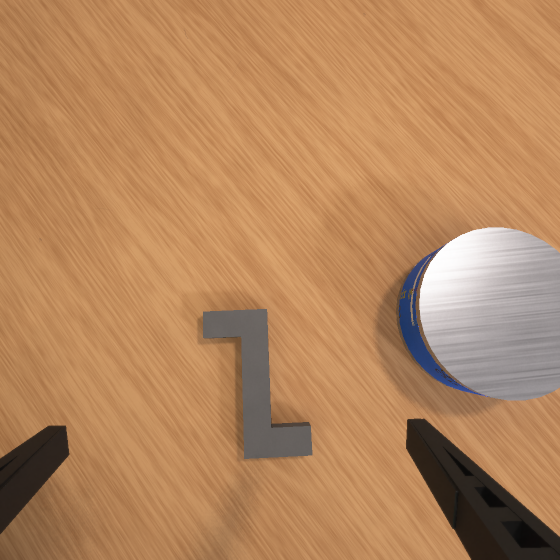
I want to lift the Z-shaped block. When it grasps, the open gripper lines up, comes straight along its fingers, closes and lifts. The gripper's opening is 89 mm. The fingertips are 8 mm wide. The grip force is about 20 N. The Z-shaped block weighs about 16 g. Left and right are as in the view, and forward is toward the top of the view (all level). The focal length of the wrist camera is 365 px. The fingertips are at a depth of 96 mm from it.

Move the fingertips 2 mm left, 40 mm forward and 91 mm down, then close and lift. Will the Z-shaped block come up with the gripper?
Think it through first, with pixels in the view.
Open fingertips: (168, 316) and (336, 314)
Their height above the table: 19 mm
Way in: clear.
Between the pads: nothing. They close 8 mm short of it.
Answer: No.

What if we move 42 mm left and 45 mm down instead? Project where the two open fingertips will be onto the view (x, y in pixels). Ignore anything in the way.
(23, 411) and (256, 406)

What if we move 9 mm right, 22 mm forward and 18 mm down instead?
(133, 352) and (409, 347)

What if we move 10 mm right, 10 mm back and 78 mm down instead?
(180, 422) and (369, 418)
